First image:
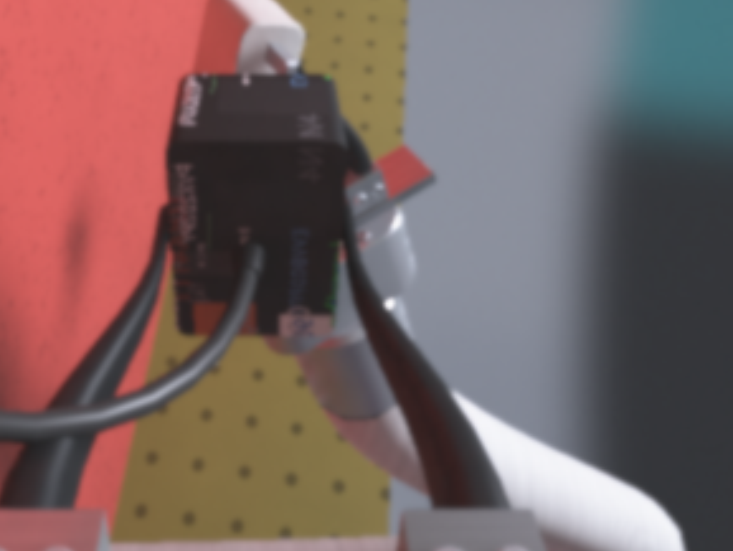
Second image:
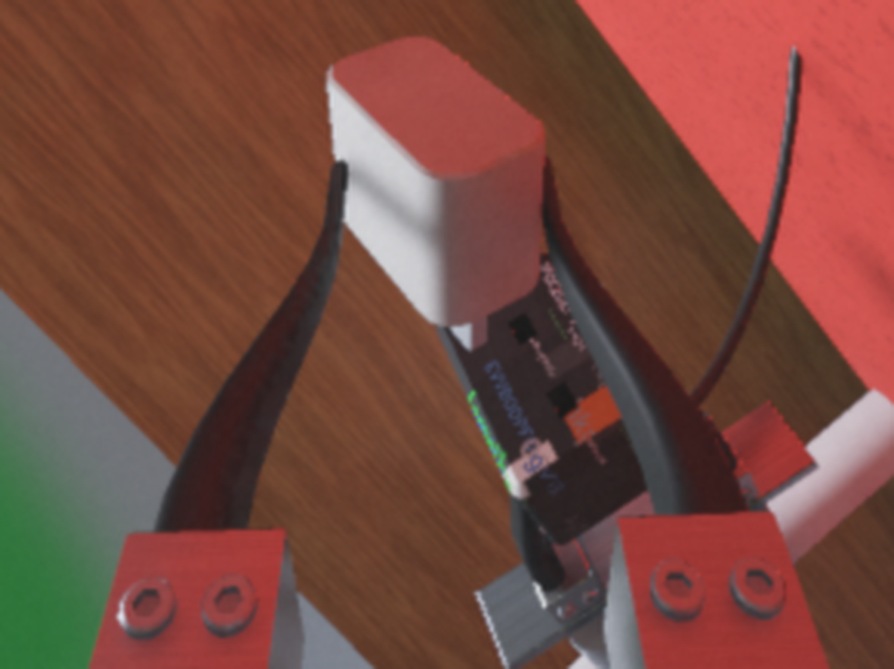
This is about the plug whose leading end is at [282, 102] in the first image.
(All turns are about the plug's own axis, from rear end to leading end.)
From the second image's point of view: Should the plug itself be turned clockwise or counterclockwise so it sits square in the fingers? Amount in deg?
32 degrees clockwise

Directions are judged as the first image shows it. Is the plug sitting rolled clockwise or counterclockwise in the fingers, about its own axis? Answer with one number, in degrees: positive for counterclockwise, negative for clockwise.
-32

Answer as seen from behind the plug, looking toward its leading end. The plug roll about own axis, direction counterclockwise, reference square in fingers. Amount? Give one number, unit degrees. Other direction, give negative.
32

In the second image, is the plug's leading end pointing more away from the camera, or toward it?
away

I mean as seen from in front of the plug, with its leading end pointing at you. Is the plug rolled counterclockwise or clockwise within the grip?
clockwise
